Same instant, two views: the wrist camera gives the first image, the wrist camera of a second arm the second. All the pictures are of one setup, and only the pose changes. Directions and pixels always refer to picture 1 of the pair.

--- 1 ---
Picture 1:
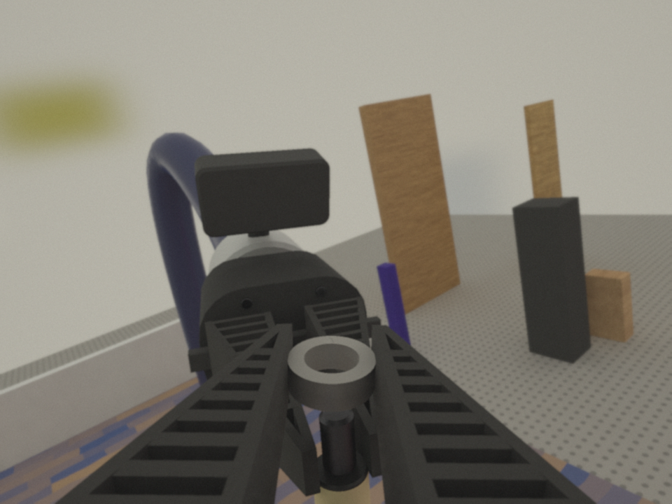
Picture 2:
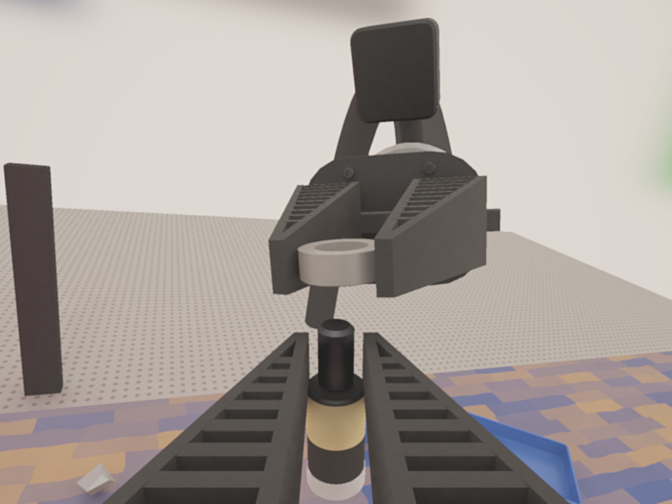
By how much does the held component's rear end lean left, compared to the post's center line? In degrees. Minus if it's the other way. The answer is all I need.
-4.4
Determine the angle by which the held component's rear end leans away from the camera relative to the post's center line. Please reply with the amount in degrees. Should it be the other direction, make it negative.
-3.9
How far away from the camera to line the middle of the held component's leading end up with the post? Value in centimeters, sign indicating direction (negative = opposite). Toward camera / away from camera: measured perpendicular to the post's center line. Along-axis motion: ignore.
+0.50

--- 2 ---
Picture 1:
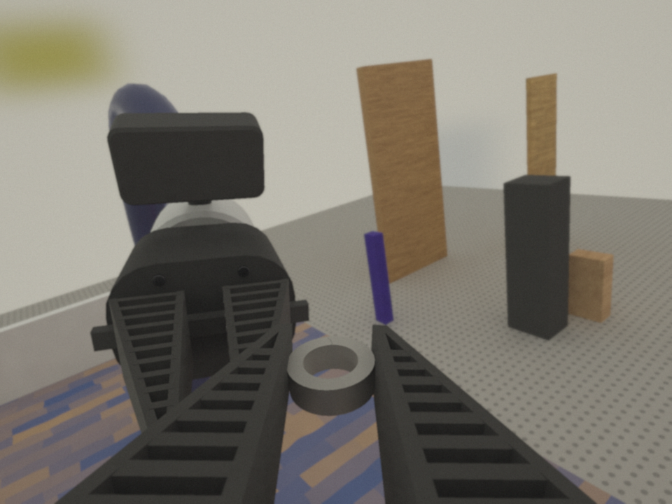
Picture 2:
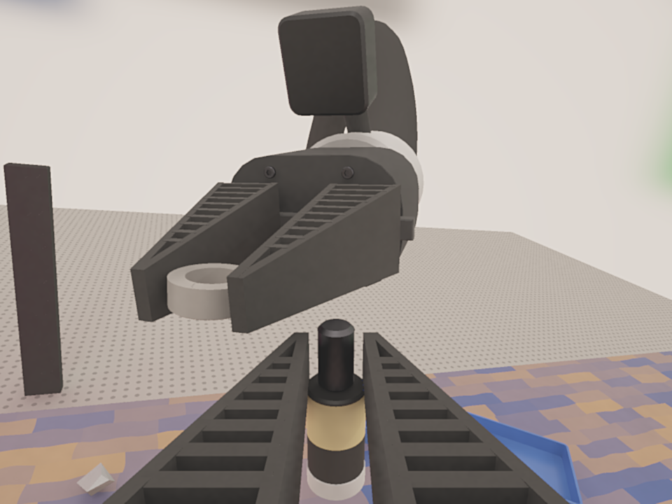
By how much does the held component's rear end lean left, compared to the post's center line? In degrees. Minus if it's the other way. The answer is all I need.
+3.8
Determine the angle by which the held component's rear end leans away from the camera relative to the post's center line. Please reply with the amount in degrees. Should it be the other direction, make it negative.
-2.3
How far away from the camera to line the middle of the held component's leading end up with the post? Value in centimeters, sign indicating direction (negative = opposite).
-0.02
